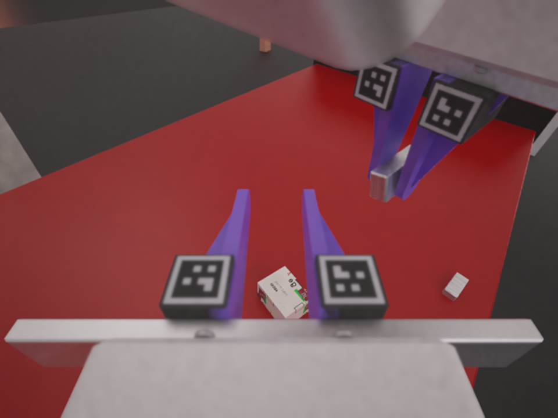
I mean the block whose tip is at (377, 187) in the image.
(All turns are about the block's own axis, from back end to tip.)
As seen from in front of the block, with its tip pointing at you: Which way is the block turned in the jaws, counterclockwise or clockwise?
Counterclockwise
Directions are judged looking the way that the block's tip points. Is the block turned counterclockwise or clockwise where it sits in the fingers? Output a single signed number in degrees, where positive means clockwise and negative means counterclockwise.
13.9
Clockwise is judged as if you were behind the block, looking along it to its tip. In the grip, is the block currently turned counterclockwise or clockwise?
Clockwise
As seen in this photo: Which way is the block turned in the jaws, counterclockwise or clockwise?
Counterclockwise
